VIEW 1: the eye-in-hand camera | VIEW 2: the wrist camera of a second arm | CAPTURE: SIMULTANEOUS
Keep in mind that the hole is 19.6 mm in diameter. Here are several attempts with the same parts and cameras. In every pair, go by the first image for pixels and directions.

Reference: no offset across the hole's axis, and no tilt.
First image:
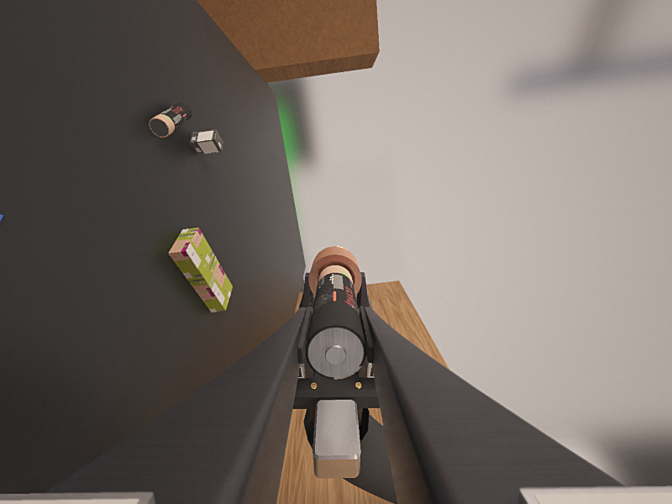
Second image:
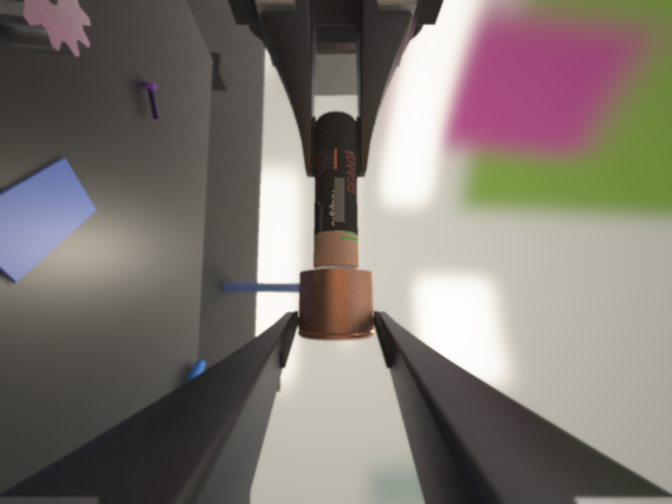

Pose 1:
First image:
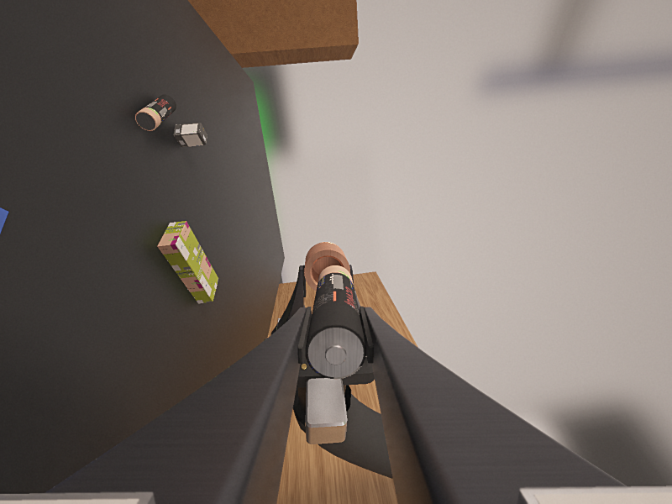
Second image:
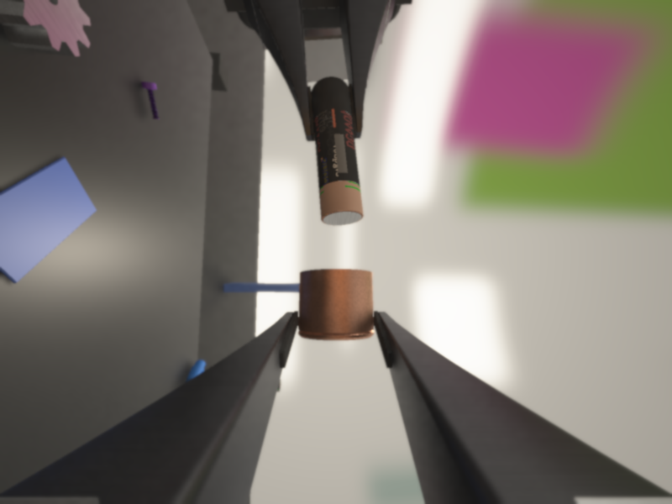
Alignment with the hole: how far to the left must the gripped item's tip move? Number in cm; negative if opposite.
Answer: 0.33

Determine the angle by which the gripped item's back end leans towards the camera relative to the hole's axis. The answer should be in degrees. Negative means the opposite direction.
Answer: 3

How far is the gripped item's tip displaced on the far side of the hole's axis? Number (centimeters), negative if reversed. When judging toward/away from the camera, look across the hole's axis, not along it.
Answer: -0.21
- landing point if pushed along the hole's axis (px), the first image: [331, 268]
